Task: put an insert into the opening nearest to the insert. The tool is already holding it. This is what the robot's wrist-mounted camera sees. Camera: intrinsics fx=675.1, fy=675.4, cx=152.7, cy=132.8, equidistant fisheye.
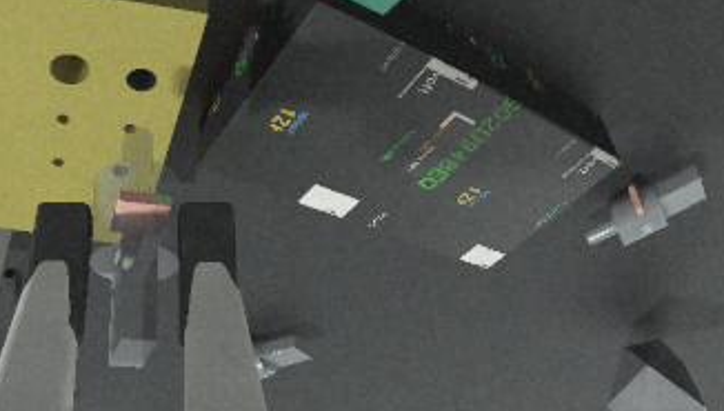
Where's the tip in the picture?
(138, 134)
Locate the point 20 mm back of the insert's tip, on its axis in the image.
(135, 225)
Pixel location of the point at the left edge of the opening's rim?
(126, 79)
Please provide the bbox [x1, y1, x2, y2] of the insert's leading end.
[125, 126, 150, 141]
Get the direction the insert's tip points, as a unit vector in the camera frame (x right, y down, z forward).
[0.01, -0.79, 0.61]
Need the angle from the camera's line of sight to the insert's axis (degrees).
53
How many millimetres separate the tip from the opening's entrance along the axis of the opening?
15.1 mm
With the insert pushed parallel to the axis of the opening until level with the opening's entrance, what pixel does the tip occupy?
(141, 80)
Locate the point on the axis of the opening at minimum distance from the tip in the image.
(138, 134)
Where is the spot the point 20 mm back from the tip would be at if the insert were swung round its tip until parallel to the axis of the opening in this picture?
(133, 219)
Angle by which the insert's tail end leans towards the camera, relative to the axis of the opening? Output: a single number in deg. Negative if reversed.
-6
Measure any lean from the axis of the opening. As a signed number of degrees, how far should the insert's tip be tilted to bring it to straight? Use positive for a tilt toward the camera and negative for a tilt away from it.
-6°
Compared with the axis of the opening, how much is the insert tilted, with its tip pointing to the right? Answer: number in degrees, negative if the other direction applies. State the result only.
-1
